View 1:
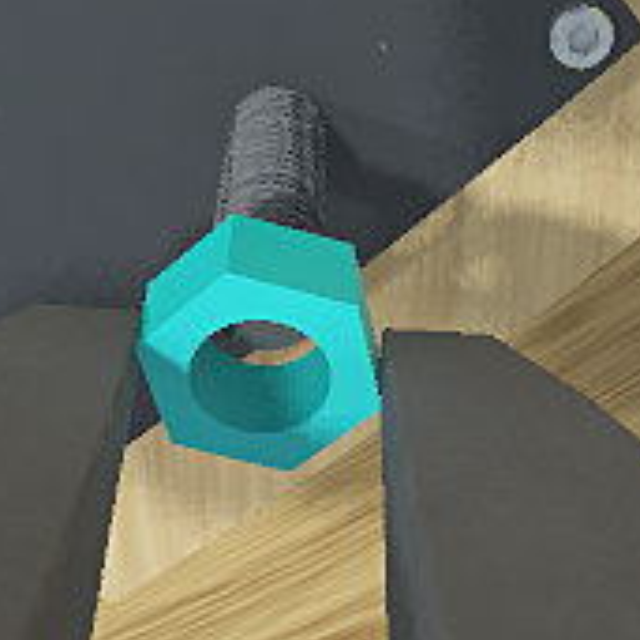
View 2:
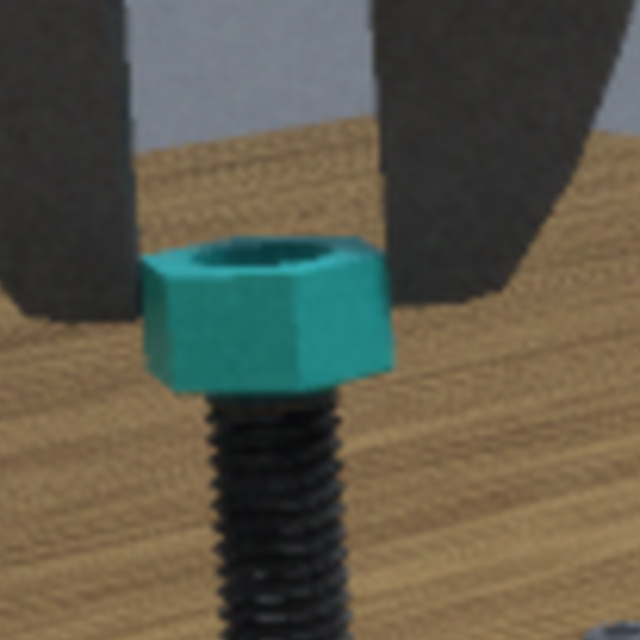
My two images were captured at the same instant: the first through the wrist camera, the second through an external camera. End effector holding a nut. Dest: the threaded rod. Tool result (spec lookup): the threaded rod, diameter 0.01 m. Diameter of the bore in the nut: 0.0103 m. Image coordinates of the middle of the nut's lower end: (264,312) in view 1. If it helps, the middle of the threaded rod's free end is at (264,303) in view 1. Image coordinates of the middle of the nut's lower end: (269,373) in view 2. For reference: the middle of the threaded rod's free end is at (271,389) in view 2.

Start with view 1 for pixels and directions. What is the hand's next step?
It's lined up and straight, so guide it straight on.
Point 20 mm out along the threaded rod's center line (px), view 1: (252,475)
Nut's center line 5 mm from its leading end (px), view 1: (261,350)
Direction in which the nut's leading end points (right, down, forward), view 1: [0.05, -0.40, 0.92]
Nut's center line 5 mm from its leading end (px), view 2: (265,303)
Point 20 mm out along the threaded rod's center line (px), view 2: (253,109)
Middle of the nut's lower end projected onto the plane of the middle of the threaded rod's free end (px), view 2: (270,389)
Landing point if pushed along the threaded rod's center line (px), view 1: (264,304)
